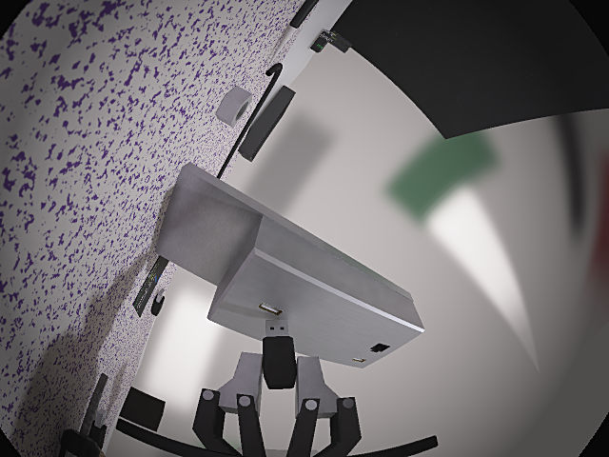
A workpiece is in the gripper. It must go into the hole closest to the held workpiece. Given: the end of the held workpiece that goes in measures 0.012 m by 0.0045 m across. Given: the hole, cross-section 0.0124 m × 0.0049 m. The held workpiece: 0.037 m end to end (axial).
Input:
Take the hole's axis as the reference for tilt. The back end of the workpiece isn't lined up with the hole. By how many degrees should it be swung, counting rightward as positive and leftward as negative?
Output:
-6°
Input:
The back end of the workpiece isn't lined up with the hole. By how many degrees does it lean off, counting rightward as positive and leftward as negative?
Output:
+6°
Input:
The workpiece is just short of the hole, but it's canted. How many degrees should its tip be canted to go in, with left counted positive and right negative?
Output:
-6°
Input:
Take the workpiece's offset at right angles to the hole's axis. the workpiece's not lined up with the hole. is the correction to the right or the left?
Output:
to the left
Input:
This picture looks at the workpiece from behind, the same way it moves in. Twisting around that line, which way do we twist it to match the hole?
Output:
Clockwise.
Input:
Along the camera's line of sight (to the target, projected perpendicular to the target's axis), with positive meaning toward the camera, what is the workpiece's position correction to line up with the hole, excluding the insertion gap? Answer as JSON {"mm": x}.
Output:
{"mm": 8.2}
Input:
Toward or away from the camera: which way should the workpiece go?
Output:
Toward the camera
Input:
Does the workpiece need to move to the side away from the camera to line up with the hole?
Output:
No
